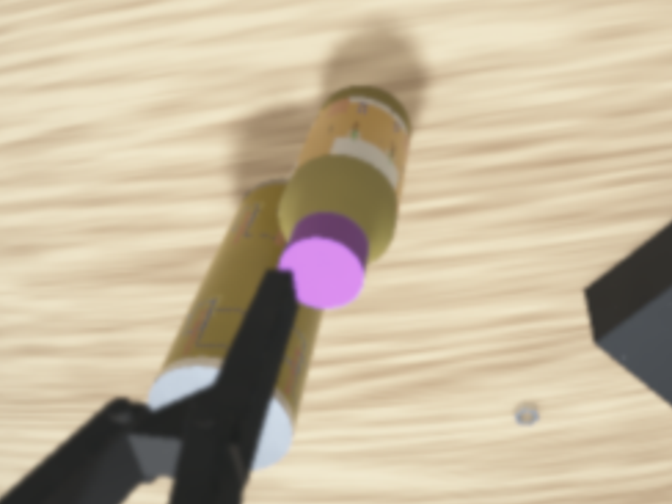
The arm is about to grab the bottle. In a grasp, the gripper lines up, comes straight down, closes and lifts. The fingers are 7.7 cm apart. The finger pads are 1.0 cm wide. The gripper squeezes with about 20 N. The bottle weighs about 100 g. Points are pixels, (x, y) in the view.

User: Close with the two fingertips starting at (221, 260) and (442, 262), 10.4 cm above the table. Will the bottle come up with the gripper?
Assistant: Yes.
